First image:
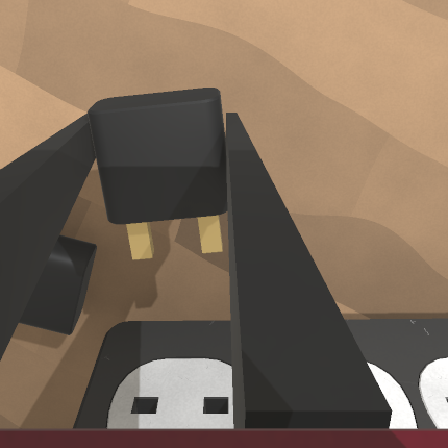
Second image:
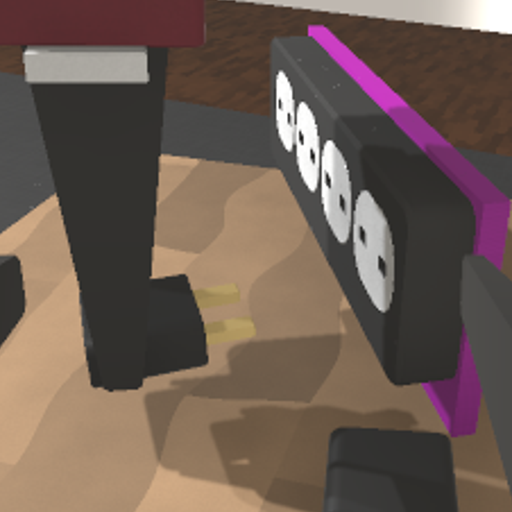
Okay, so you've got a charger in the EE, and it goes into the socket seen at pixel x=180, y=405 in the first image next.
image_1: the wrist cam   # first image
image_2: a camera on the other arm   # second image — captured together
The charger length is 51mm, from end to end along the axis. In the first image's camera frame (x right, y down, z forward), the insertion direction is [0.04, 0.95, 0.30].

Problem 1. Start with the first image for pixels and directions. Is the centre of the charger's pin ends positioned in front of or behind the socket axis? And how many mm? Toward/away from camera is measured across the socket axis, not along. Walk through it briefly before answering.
The first image: tip at (178, 253), socket at (180, 405)
The second image: tip at (245, 308), socket at (372, 250)
Let g be the gap along the axis, d the offset away from the first image's camera, and s the offset to the right in the first image
s ≈ 3.1 mm
In the first image it looks 40.0 mm out along the axis: 0.63 g + 0.77 d - 0.01 s = 40.0
In the second image it looks 43.1 mm out along the axis: 0.96 g + 0.1 d + 0.27 s = 43.1
Solving: g = 42.2 mm, d = 17.5 mm
Answer: 17.5 mm behind
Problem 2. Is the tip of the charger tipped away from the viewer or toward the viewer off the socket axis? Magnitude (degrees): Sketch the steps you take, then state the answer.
If it were straight, the charger would be seen about 55° from end-on
It's seen about 58° from end-on
Its rear end leans 58 - 55 = 3° away from the viewer, so its tip points toward the viewer
Answer: 3° toward
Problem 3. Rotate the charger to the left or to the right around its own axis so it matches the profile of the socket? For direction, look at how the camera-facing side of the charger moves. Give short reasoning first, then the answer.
Across its tip, its midline runs from (134, 257) to (222, 249)
Matched to the socket, that would run from (134, 256) to (222, 249)
So it's rolled about 2° to the right
Answer: left
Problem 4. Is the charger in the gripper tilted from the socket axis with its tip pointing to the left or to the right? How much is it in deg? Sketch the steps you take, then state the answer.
Tip at (178, 253)
50 mm back along its center line: (155, 101)
If it were straight, that would be at (166, 102)
The difference has a component of 10.7 px to the left
At about 3.52 px/mm, that's 10.7 / 3.52 = 3.0 mm
Its rear end leans asin(3.0 / 50) = 3° that way, so its tip points to the right
Answer: 3° right
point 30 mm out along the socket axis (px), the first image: (173, 326)
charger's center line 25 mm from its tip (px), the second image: (169, 322)
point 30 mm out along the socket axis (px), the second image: (283, 258)
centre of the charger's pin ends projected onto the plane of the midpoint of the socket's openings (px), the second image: (368, 294)
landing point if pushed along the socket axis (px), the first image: (186, 358)
